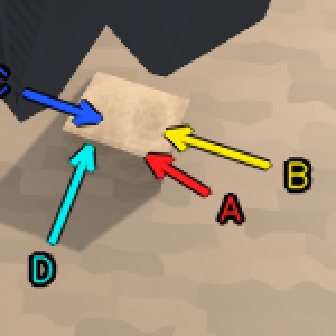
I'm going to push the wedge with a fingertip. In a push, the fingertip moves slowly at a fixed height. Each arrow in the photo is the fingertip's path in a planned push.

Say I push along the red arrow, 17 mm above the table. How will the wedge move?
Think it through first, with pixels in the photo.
The push goes from (206, 192) to (150, 157).
In the photo, it goes mostly left.
The center of mass is at (124, 132). Projected to the push's height, it's at (125, 120).
The push's line passes below the center of mass.
Pushing left, below the center of mass, turns it clockwise.
Answer: It slides, and turns clockwise by about 15° (seen from above).
